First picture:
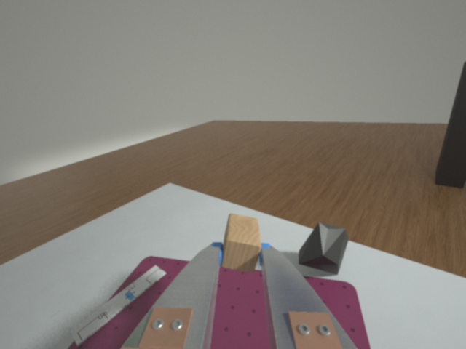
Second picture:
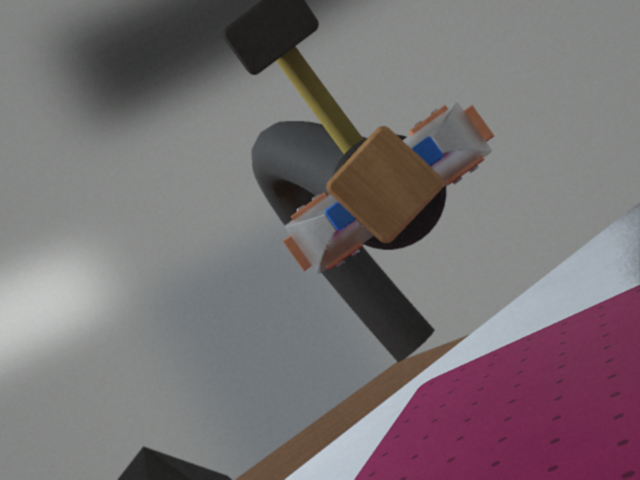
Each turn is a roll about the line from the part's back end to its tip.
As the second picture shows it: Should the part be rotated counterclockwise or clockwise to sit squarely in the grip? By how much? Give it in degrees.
clockwise, 11°
